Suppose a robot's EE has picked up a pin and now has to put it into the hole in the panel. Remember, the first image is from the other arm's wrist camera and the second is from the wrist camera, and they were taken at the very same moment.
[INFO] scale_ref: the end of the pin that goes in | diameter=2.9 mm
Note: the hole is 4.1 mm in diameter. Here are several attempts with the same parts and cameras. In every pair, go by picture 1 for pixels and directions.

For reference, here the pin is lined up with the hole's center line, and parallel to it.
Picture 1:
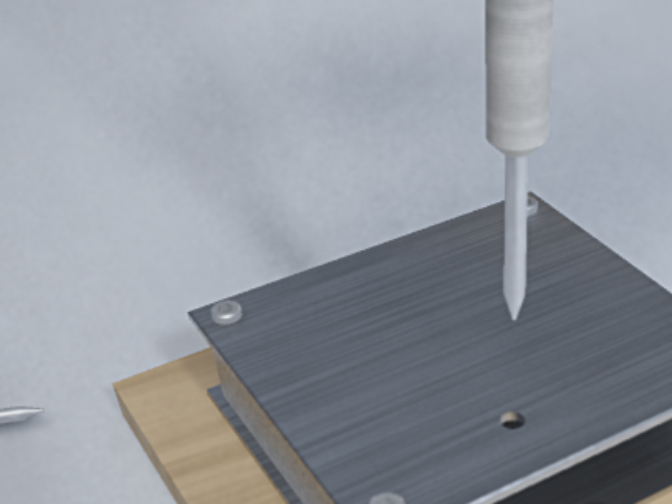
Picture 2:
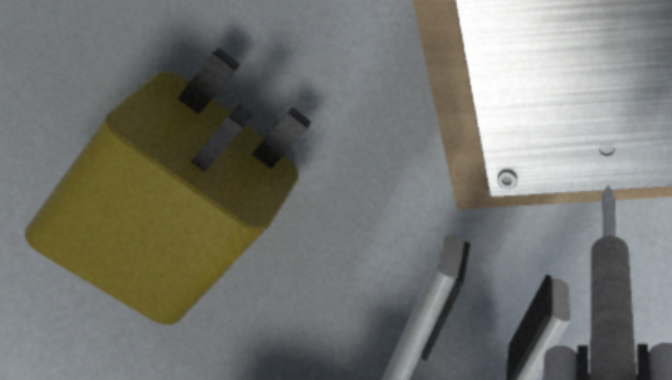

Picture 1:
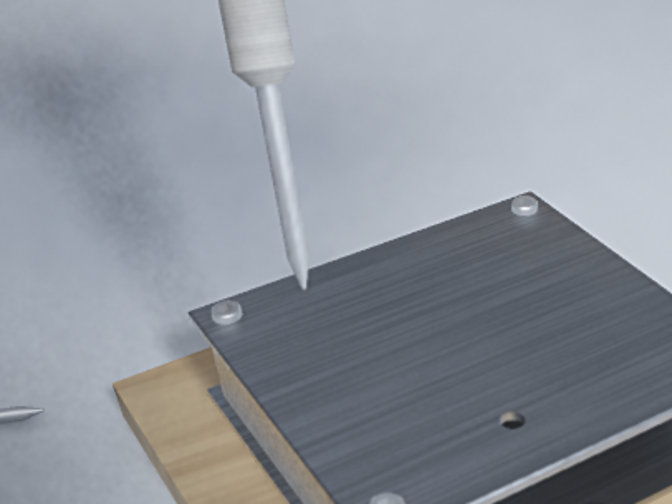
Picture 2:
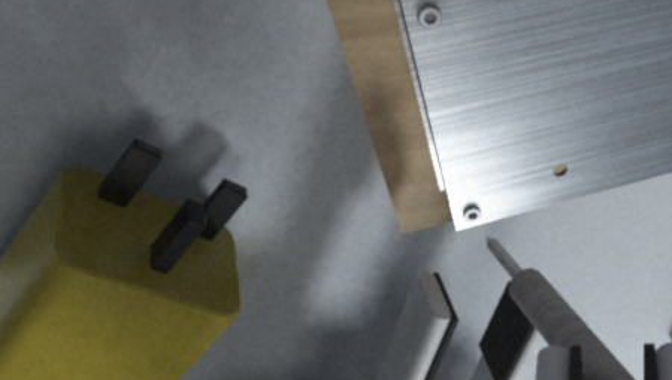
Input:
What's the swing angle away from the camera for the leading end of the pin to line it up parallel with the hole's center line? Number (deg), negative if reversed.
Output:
20
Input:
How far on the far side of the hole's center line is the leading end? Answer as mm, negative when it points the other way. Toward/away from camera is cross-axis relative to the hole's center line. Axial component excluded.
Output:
-3.1
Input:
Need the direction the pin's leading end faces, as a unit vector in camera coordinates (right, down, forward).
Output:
[0.12, 0.90, 0.42]

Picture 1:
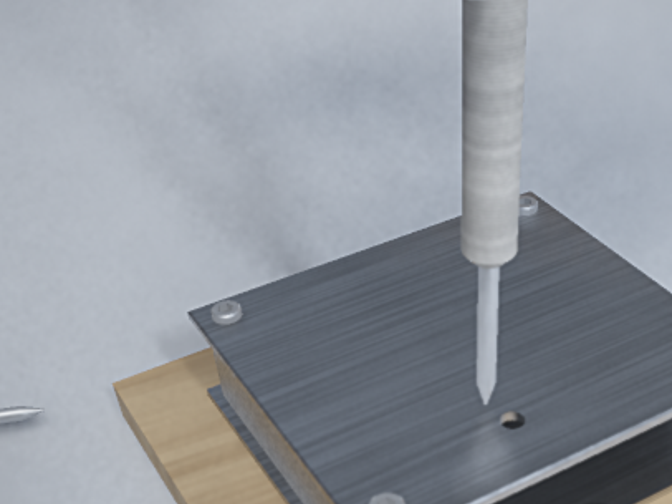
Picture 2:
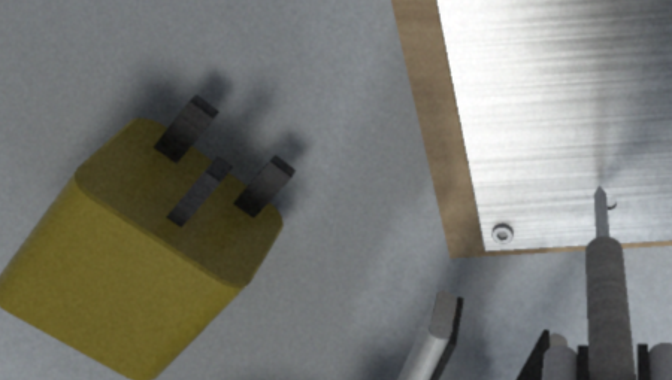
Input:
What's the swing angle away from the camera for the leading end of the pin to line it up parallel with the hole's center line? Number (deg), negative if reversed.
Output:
1
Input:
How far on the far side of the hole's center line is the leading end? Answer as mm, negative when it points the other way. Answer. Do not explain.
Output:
3.1
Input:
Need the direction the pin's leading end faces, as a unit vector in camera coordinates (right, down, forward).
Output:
[0.00, 0.72, 0.69]
